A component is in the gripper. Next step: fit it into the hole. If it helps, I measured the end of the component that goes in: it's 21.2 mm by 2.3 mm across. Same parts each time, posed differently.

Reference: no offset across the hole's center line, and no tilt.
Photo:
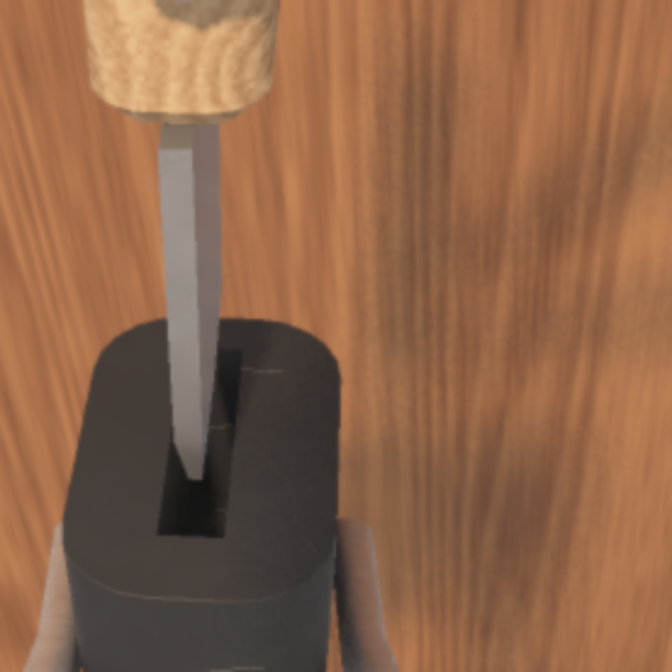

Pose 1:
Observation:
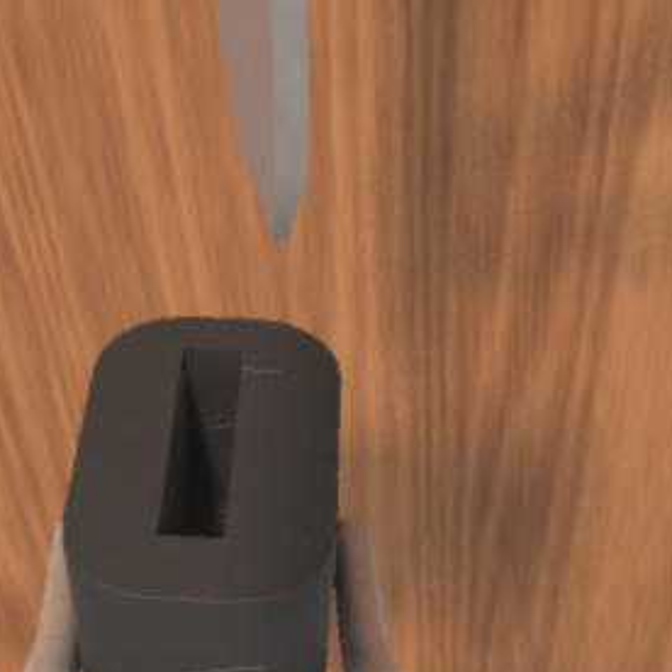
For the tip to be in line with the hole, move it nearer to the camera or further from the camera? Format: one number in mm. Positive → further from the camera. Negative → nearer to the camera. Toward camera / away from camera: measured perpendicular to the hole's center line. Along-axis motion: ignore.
-2
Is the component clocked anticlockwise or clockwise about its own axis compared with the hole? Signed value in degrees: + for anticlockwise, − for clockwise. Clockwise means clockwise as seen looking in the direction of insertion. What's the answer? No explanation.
15
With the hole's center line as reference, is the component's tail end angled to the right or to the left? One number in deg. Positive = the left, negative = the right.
2
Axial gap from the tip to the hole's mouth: 24 mm

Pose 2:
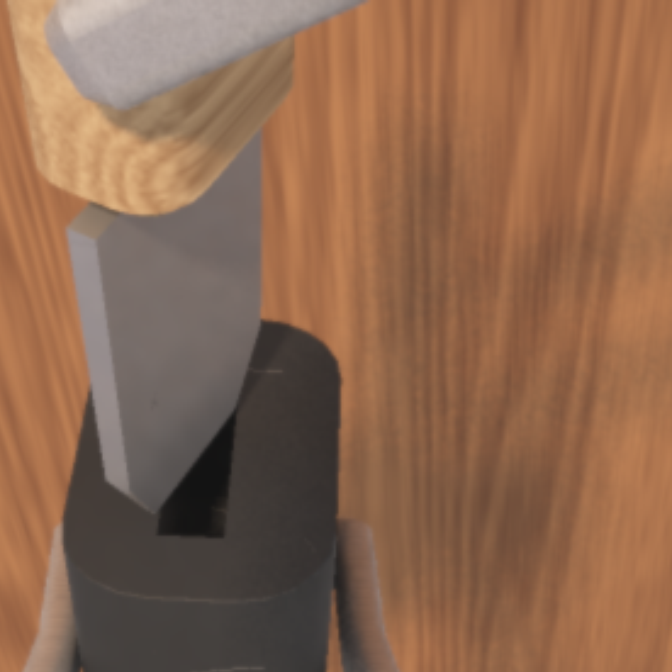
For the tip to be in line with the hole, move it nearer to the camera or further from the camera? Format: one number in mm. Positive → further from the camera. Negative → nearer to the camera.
4
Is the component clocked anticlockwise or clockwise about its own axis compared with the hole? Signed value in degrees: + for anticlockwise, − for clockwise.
-27
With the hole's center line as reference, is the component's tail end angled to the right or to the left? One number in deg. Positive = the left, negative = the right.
1
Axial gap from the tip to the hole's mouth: 1 mm

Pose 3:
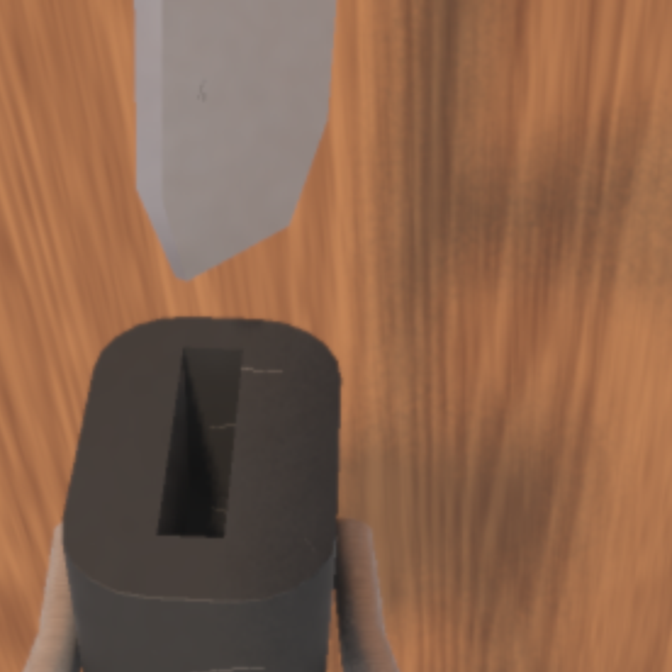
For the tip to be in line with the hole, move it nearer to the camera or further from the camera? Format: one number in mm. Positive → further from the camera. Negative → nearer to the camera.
0
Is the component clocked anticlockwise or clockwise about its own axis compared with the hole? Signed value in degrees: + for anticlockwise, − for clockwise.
-33
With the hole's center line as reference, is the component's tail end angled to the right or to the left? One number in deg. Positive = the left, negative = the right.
-3
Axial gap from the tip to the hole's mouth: 20 mm

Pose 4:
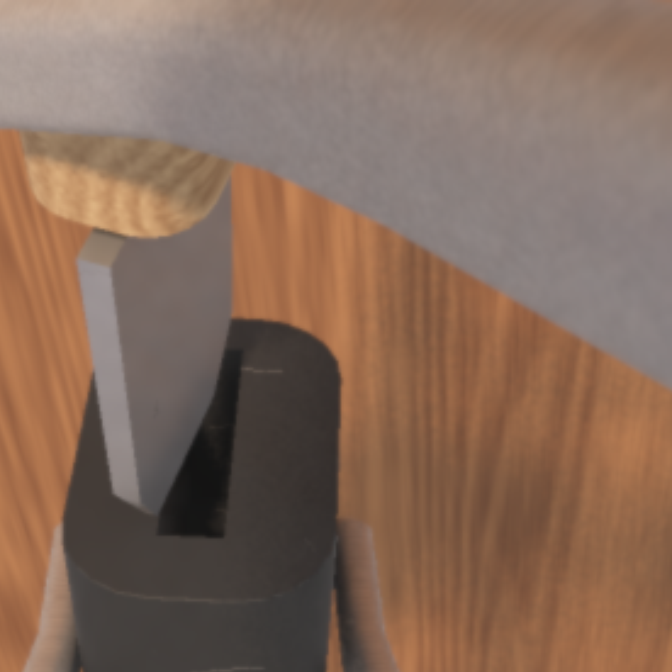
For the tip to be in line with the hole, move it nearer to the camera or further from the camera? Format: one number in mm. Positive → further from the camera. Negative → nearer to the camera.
4
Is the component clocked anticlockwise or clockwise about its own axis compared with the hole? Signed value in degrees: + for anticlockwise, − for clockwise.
-16
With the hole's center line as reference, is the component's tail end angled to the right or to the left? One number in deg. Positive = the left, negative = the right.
1
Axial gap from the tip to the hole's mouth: 2 mm

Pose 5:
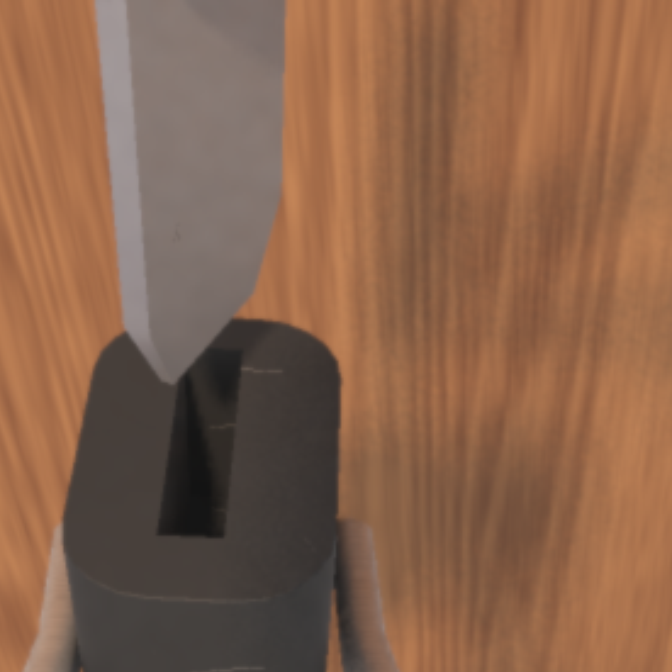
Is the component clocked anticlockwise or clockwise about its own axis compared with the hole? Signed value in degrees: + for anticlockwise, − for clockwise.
-25
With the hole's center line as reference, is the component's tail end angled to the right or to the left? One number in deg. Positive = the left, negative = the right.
0
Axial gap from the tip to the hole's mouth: 12 mm

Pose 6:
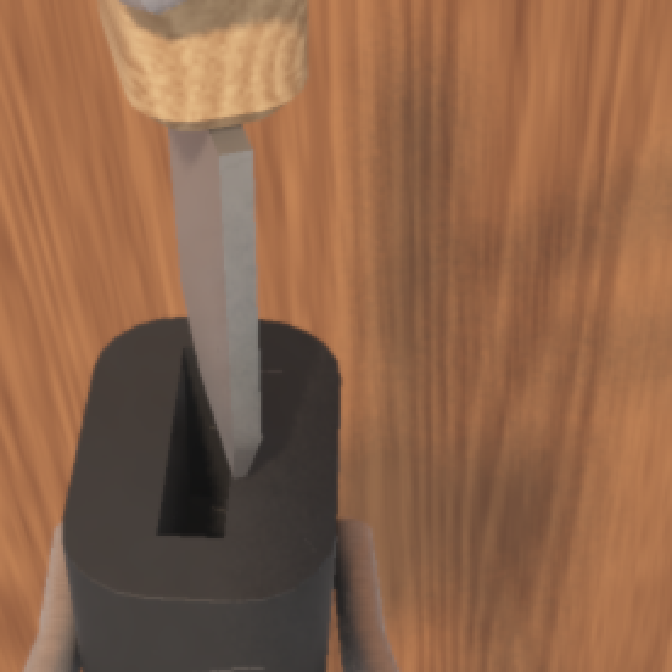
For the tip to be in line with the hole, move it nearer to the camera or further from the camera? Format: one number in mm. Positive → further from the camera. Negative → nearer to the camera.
0
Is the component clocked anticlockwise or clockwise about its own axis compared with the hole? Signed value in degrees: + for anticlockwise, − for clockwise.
17
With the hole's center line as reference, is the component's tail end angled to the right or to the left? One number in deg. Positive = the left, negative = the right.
2
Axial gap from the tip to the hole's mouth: 2 mm

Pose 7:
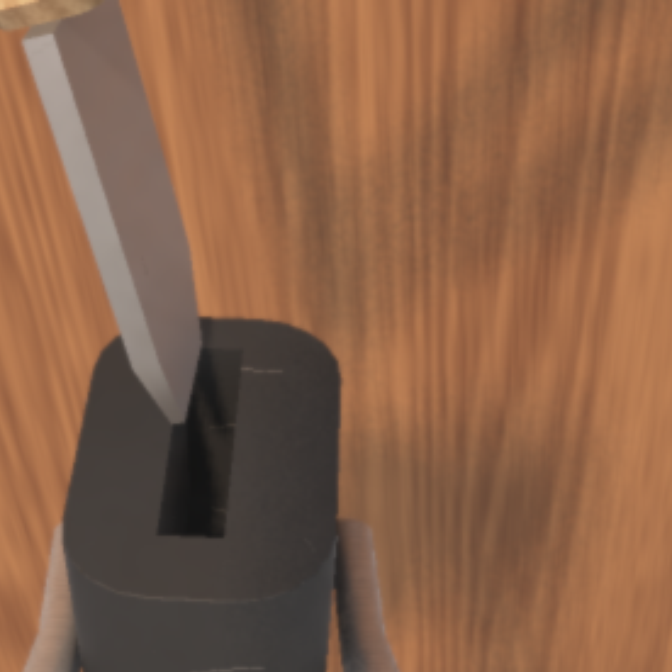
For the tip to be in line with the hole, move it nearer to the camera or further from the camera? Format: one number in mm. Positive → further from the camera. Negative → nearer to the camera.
-3
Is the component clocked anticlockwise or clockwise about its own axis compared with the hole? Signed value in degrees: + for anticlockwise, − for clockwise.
0
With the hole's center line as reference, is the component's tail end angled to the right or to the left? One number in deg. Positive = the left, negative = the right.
13
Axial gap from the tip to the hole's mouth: 4 mm
